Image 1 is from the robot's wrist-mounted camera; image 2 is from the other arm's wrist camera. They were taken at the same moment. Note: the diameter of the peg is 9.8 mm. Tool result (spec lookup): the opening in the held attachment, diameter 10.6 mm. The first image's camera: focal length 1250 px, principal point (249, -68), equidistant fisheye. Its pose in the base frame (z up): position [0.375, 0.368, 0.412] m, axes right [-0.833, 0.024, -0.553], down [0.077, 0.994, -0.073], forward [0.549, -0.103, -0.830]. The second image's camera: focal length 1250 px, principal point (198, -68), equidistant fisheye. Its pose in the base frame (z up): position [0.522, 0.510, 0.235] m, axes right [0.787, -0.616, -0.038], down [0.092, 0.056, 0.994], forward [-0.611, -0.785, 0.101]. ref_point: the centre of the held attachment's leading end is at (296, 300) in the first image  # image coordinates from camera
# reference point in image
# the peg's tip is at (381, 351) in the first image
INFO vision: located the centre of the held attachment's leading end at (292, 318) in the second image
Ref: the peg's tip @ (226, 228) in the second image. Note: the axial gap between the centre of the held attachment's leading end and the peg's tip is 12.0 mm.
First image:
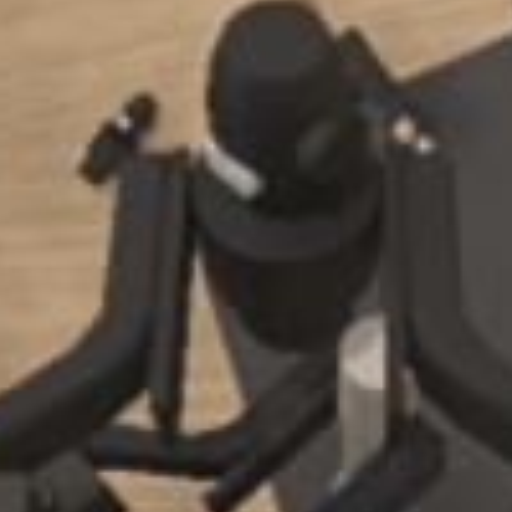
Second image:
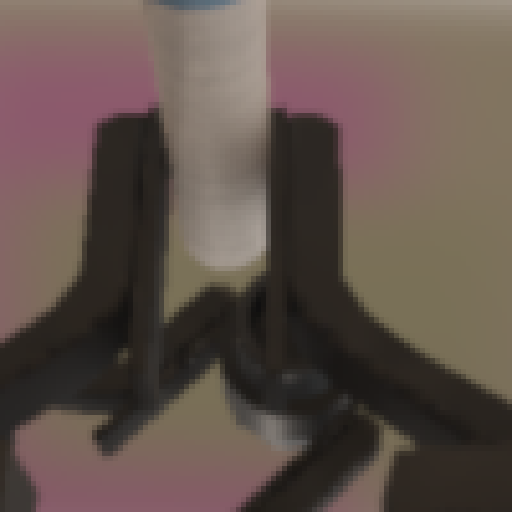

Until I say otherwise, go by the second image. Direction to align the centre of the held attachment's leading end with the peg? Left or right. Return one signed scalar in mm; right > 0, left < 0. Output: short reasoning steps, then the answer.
Leading end at (292, 318), peg at (226, 228)
Gap along the axis ≈ 12.0 mm
Pushed straight on, it lands at (293, 281)
Its miss has a component of 65.3 px right
Scale that way ≈ 9.15 px/mm
Offset = 65.3 / 9.15 = 7.1 mm
Answer: -7.1
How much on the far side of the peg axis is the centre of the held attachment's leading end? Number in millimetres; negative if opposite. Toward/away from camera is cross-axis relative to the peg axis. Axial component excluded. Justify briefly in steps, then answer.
The second image: leading end at (292, 318), peg at (226, 228)
The first image: leading end at (296, 300), peg at (381, 351)
Let g be the gap along the axis, d the offset away from the second image's camera, and s the offset to the right in the second image
s ≈ 7.1 mm
In the second image it looks 11.3 mm out along the axis: 0.4 g - 0.91 d + 0.06 s = 11.3
In the first image it looks 5.5 mm out along the axis: 0.43 g + 0.64 d + 0.64 s = 5.5
Solving: g = 12.1 mm, d = -6.6 mm
Answer: -6.6
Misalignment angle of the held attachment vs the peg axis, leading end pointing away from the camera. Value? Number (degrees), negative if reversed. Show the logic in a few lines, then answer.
Leading end at (292, 318)
30 mm back along its center line: (290, 388)
If it were straight, that would be at (290, 388)
The difference has a component of 0.0 px farther from the camera
At about 6.79 px/mm, that's 0.0 / 6.79 = 0.0 mm
Its tail end leans asin(0.0 / 30) = 0° that way
Answer: 0
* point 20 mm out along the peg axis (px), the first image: (384, 271)
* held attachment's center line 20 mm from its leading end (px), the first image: (288, 206)
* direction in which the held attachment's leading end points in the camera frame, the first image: [0.07, 0.70, 0.71]
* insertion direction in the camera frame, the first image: [0.07, 0.70, 0.71]
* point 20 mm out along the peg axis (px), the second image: (232, 292)
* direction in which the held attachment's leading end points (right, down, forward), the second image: [-0.06, -0.60, -0.80]
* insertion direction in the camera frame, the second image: [-0.06, -0.60, -0.80]
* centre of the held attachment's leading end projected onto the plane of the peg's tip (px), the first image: (300, 345)
